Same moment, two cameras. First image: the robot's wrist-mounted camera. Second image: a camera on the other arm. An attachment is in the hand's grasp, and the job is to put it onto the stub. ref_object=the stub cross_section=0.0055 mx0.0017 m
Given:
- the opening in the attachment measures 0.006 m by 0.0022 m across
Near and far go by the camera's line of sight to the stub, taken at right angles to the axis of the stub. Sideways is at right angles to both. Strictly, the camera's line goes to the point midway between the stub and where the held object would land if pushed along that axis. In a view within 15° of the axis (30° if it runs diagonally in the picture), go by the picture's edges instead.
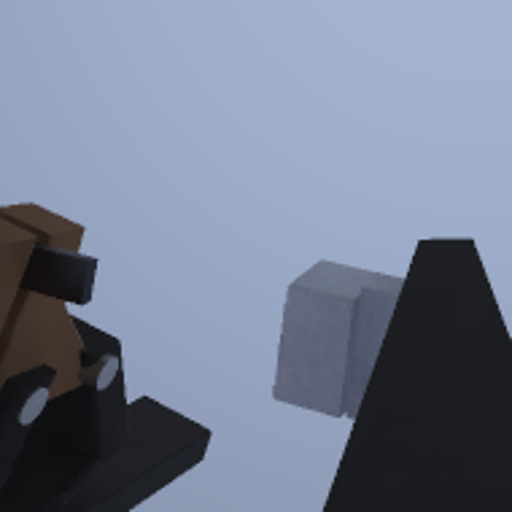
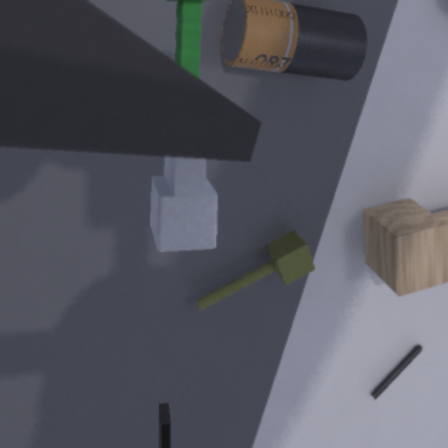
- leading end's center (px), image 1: (297, 325)
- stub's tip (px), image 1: (89, 281)
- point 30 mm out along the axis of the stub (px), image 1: (293, 339)
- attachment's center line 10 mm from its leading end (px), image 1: (372, 345)
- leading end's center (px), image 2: (181, 236)
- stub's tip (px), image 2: (164, 413)
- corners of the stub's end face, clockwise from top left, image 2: (158, 403), (168, 402), (171, 423), (160, 425)
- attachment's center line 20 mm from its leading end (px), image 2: (185, 117)
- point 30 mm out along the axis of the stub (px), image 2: (163, 230)
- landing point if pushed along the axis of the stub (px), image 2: (182, 410)
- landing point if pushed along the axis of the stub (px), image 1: (106, 273)

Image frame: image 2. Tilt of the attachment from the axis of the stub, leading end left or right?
left

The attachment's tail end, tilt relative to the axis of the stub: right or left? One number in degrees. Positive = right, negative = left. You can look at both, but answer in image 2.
2.2

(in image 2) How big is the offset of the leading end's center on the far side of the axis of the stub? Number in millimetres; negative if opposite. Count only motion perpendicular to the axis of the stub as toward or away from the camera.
0.4

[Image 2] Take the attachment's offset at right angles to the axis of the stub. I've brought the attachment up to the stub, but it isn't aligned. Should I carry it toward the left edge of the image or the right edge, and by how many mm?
The left edge, 3.0 mm

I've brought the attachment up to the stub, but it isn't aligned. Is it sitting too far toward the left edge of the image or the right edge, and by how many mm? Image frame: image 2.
The right edge, 3.0 mm

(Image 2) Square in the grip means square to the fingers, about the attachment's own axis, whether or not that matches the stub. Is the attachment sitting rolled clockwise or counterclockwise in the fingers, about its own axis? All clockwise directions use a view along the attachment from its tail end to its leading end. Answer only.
clockwise

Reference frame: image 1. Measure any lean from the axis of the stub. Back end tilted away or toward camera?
away

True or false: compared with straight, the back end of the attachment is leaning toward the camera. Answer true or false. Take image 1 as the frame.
false
